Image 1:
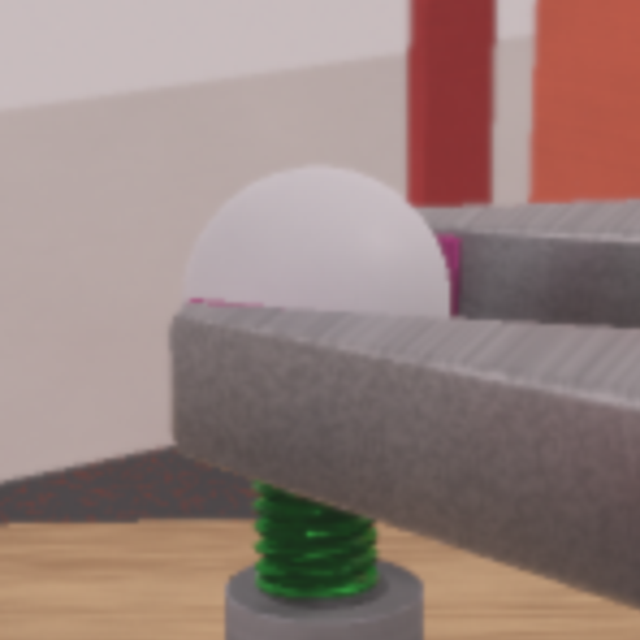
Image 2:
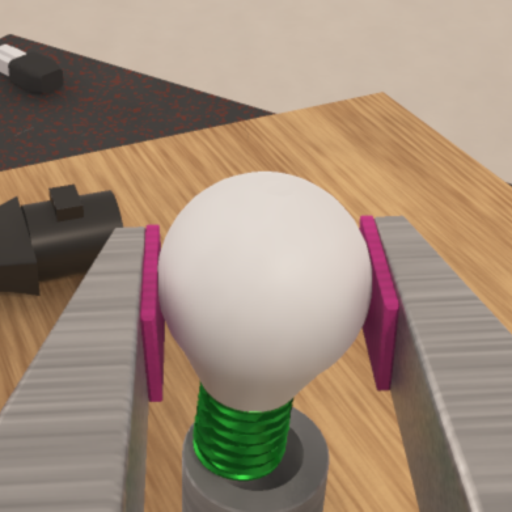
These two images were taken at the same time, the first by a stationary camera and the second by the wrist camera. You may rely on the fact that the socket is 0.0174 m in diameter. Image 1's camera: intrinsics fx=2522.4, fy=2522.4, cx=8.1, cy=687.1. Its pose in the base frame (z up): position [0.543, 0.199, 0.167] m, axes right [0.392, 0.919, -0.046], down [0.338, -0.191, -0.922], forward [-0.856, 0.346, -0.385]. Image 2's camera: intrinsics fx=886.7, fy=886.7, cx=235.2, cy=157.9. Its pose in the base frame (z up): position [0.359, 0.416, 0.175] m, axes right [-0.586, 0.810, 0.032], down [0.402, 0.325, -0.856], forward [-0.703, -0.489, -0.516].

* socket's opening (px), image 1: (323, 585)
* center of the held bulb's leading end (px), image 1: (316, 584)
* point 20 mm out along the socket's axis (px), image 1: (324, 443)
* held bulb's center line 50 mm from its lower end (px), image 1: (314, 204)
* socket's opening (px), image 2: (255, 450)
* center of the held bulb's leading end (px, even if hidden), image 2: (237, 446)
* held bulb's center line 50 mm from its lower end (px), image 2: (274, 213)
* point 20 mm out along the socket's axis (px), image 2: (261, 370)
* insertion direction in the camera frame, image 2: [-0.03, 0.86, 0.52]
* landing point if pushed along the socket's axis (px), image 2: (237, 452)
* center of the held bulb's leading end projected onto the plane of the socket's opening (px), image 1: (316, 594)
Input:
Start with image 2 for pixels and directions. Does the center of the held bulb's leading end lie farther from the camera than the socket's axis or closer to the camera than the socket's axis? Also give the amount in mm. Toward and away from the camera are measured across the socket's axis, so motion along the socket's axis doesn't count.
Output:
closer, 0.6 mm
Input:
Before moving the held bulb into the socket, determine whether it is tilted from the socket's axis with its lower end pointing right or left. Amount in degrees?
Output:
left, 4°
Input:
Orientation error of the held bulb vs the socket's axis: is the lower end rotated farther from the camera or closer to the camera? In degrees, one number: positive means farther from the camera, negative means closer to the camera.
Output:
-3
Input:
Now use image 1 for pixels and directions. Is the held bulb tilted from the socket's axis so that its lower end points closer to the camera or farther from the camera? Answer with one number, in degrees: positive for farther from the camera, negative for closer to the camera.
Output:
-5
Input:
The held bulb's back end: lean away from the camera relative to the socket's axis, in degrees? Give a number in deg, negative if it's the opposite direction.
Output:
5
